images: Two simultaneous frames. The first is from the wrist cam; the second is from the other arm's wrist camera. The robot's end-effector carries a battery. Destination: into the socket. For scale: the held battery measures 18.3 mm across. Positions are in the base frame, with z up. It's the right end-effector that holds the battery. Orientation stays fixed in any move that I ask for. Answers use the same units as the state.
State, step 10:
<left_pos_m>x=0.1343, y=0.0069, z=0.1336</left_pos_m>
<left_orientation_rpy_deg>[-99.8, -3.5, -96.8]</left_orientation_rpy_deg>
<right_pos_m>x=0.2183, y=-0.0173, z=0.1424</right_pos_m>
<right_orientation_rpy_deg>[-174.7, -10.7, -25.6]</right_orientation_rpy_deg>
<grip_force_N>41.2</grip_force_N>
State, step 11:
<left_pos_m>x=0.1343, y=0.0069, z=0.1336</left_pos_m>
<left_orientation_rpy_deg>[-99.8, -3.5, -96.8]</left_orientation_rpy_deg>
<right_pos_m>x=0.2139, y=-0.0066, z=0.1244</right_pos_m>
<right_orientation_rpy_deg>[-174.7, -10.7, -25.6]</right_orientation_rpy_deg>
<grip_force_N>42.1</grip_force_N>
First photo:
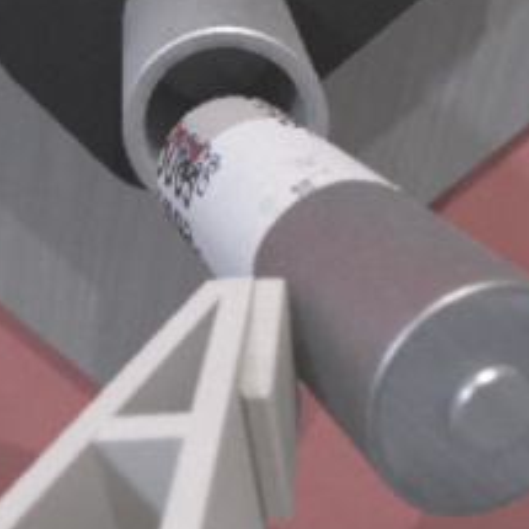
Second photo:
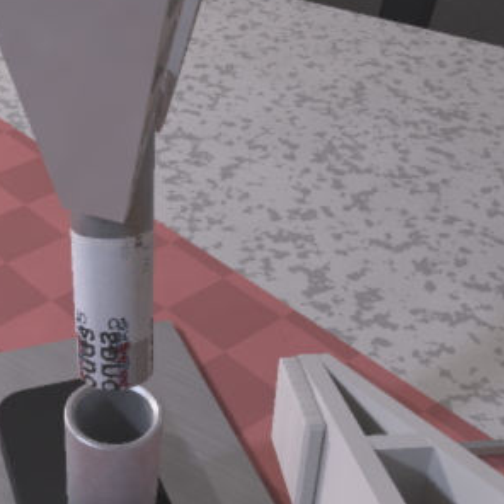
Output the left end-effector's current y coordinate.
0.0069
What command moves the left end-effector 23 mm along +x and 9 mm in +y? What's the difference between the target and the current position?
x=0.0230, y=0.0090, z=0.0000
